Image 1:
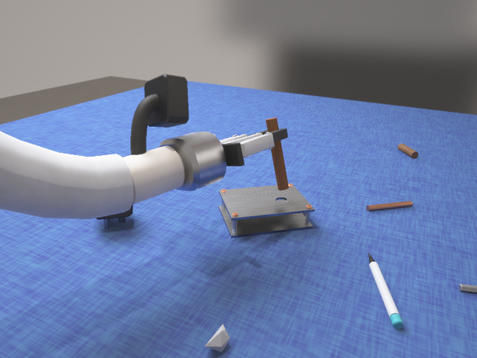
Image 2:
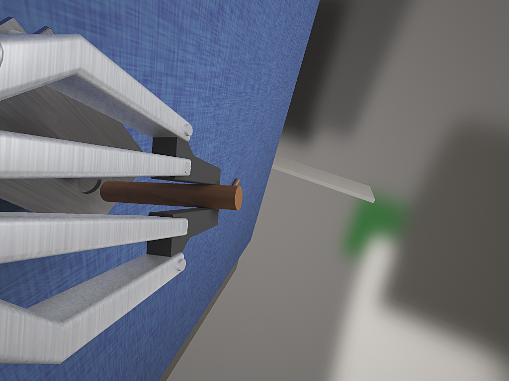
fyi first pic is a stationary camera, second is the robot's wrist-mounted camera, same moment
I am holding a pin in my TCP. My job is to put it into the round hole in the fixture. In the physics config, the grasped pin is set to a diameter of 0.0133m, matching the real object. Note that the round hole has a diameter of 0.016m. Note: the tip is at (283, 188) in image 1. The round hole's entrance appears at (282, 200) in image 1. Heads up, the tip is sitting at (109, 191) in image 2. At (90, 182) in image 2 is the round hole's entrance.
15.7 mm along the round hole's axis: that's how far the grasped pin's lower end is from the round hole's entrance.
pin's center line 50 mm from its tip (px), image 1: (276, 148)
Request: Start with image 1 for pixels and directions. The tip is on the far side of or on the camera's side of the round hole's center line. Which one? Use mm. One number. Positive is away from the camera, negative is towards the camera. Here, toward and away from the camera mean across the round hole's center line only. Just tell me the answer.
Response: 0
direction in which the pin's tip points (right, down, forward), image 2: [-0.97, -0.04, 0.24]
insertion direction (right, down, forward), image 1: [-0.02, 0.91, 0.42]
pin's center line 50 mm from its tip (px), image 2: (180, 194)
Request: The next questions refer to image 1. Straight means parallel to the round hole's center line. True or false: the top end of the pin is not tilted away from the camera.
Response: False
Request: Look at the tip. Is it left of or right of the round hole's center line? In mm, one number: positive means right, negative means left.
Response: 0
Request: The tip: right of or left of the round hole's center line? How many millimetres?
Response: 0 mm
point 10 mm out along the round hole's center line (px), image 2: (102, 187)
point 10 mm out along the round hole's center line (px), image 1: (282, 192)
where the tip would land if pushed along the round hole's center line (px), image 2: (90, 182)
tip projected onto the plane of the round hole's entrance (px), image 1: (282, 200)
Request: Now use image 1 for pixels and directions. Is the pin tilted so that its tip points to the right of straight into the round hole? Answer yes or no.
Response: yes
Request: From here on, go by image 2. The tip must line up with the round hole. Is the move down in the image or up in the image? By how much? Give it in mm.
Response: 0 mm
